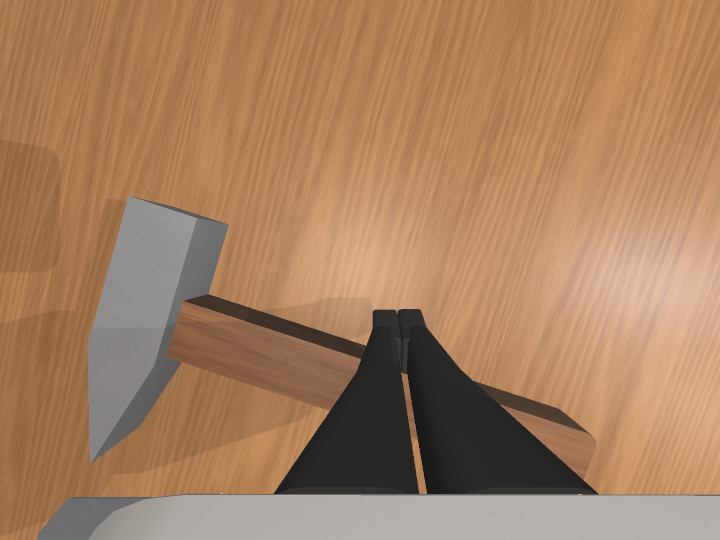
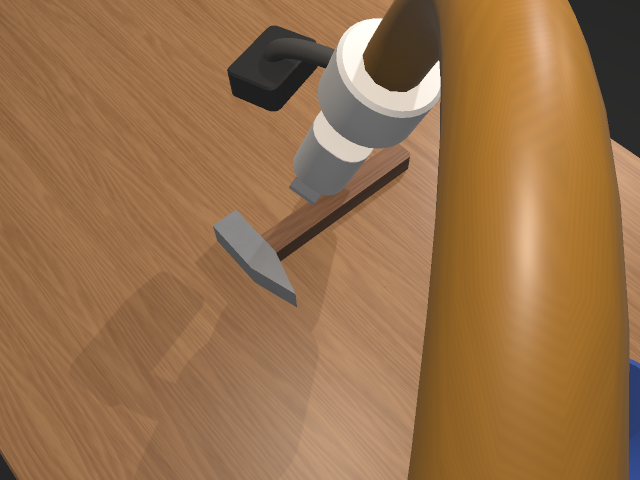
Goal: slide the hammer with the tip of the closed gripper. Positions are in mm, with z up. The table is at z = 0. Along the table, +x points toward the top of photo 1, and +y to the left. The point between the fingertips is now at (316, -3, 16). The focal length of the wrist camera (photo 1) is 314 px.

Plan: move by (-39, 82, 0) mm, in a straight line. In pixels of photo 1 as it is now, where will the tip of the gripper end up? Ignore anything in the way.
(175, 426)

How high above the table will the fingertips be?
16 mm

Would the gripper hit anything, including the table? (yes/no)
yes

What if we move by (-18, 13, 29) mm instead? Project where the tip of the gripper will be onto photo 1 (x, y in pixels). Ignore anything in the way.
(357, 415)
